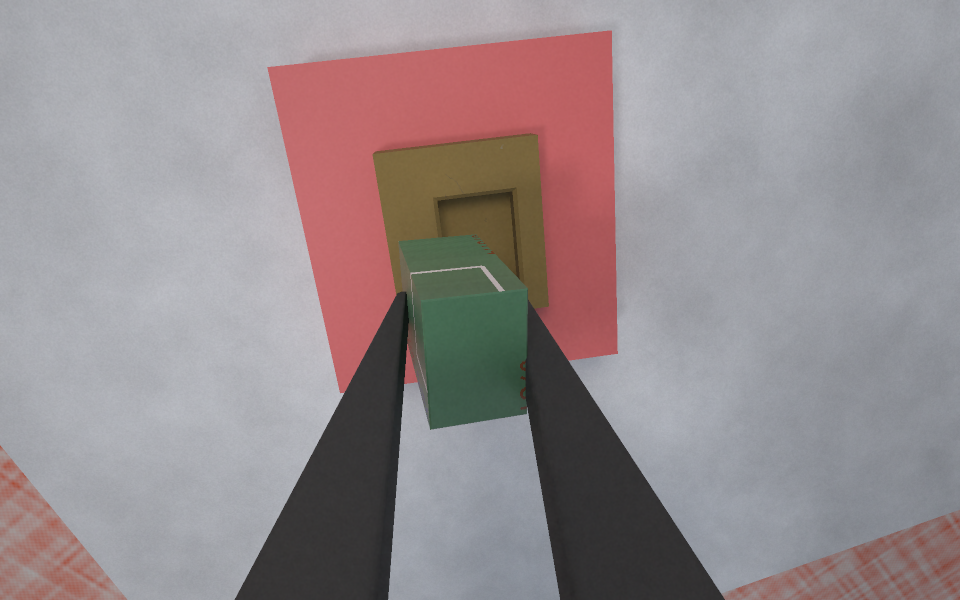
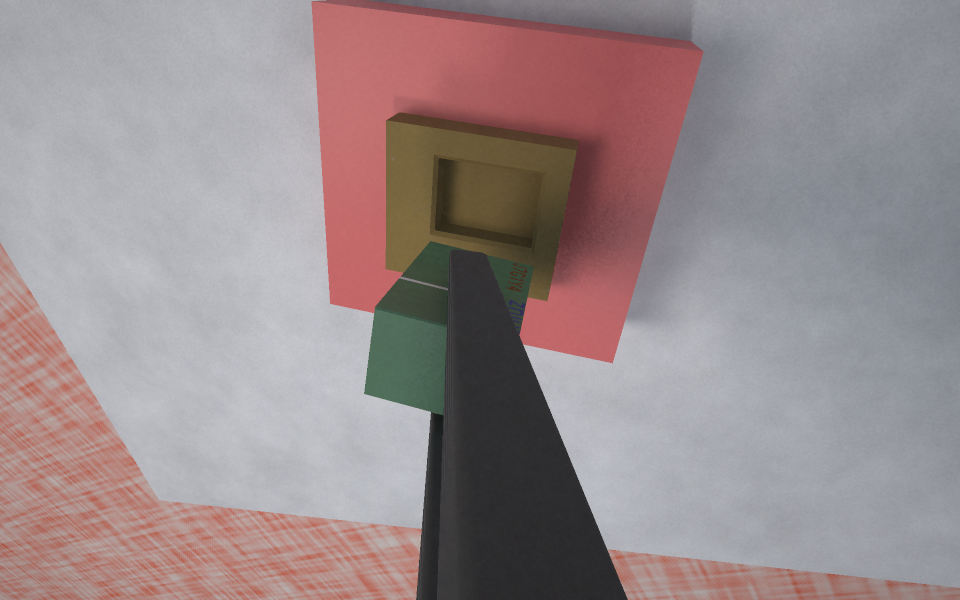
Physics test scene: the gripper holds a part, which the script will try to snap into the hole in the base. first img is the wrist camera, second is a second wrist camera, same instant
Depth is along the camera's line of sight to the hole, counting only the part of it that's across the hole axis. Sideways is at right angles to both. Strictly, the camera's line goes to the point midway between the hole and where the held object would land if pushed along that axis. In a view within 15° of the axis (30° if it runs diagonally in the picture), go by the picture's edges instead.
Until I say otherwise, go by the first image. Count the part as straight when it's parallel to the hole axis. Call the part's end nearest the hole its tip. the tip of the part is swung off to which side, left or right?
left

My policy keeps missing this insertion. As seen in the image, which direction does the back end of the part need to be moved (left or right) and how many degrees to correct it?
Left, 7.3 degrees

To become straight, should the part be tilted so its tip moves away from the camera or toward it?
It should be tilted so its tip moves away from the camera.

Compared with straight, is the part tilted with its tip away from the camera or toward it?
It's tilted with its tip toward the camera.

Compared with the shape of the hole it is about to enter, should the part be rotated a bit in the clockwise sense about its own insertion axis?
No

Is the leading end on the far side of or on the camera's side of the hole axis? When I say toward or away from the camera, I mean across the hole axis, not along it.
Far side

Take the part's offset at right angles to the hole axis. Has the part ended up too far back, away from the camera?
Yes
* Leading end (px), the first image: (440, 288)
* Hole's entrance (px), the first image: (480, 245)
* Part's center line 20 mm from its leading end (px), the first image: (453, 314)
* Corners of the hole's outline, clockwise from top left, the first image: (437, 201), (513, 191), (521, 287), (450, 296)
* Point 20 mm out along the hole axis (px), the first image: (487, 261)
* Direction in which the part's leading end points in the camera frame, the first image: [-0.23, -0.35, 0.91]
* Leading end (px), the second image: (474, 288)
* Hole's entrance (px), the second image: (485, 205)
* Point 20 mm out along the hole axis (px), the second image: (470, 230)
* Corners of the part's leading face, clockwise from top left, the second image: (430, 240), (534, 265), (516, 333), (419, 308)
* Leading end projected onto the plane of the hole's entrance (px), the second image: (492, 249)
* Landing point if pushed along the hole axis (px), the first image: (438, 263)

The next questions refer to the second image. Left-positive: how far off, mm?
-8.7 mm
